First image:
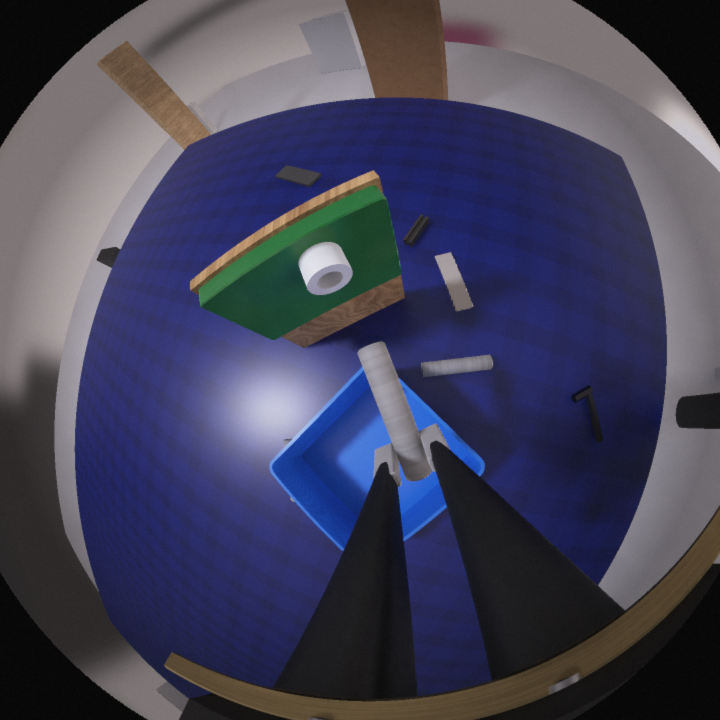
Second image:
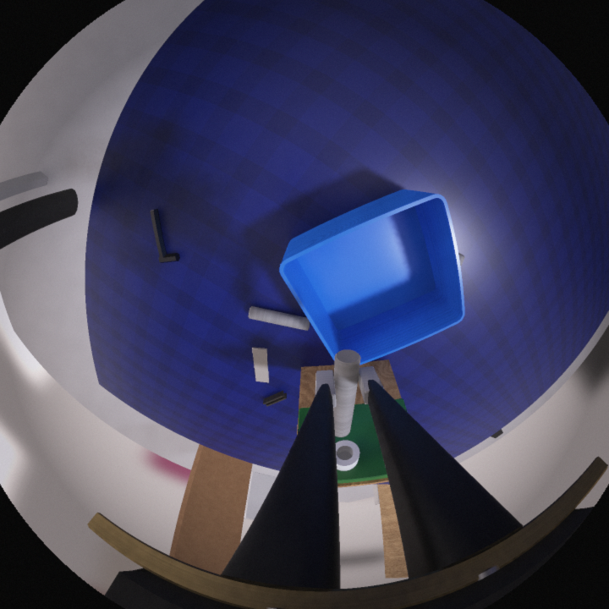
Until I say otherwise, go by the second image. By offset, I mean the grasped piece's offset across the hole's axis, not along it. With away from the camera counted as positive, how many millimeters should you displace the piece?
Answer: -2.6 mm
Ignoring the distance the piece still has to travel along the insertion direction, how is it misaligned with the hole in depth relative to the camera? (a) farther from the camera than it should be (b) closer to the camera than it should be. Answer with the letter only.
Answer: a
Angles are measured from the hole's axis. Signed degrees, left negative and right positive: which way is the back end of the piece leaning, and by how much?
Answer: +3°
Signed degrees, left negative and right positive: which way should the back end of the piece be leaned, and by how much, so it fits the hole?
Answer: -3°
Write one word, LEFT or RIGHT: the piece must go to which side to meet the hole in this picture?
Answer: RIGHT
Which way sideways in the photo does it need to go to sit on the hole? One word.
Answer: right
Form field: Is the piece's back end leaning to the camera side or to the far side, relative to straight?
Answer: The back end leans 9° to the far side.
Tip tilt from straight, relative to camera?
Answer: 9° toward the camera.
